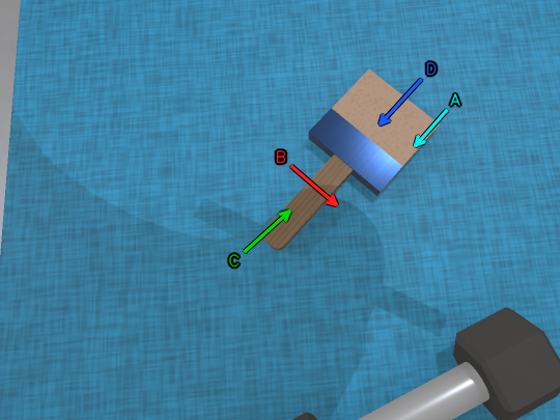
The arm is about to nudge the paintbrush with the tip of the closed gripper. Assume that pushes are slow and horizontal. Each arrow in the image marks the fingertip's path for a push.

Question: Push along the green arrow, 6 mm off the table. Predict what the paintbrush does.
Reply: It slides along with almost no turn.
